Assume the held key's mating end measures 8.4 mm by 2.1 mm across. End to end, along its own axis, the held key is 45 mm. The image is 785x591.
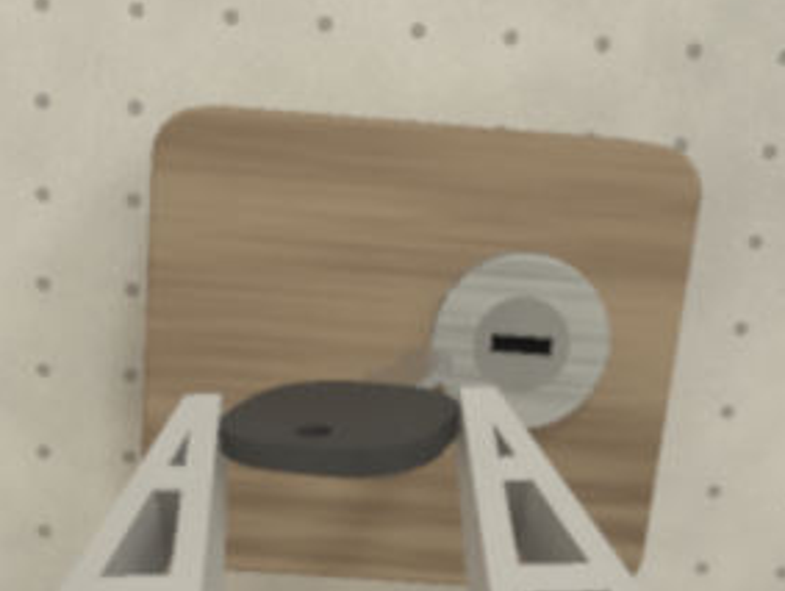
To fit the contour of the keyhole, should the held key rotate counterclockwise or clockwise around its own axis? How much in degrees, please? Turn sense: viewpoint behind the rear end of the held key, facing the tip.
clockwise, 5.9 degrees
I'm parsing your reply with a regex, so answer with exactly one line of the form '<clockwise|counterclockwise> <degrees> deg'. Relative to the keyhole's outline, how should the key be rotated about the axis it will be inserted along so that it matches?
clockwise 5.9 deg
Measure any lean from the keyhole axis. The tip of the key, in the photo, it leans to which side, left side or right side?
right
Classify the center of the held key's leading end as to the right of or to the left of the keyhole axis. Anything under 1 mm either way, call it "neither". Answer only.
left
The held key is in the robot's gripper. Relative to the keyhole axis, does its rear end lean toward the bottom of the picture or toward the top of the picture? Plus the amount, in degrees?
down, 1.5 degrees
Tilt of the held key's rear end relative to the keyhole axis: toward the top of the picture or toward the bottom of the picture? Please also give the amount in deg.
down, 1.5 degrees
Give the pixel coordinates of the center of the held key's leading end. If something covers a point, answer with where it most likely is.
(430, 356)
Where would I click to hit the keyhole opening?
(521, 344)
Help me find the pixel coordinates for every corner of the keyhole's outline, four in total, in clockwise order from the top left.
(491, 333), (553, 337), (551, 356), (489, 352)
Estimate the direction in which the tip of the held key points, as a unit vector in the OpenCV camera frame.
[0.37, -0.27, 0.89]
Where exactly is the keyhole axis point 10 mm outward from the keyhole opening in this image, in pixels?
(533, 360)
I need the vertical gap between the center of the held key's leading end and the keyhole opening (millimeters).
8.0 mm
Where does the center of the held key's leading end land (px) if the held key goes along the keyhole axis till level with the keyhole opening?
(425, 343)
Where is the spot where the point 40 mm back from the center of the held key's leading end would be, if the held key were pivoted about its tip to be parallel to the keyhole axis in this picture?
(463, 443)
